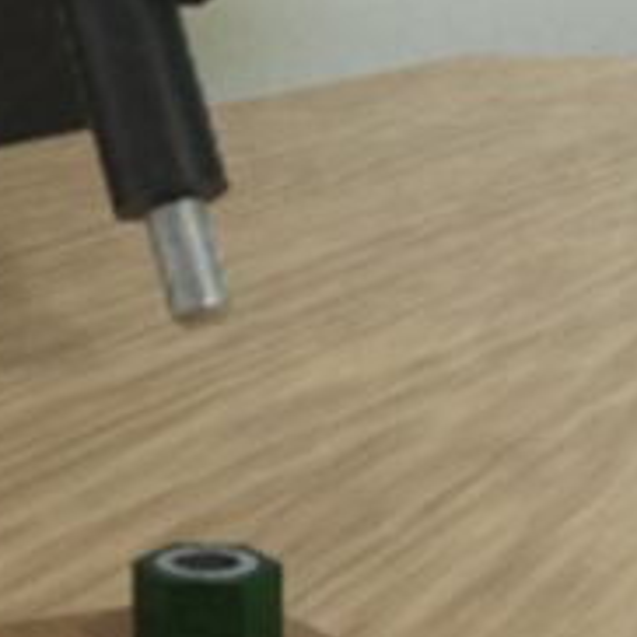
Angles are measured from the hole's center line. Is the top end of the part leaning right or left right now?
Left
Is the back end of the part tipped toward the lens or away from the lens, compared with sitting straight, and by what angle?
Away from the lens, 22.1°
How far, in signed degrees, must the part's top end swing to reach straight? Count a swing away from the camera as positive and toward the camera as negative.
-22.1°
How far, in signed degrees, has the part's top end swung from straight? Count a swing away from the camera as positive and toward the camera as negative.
+22.1°
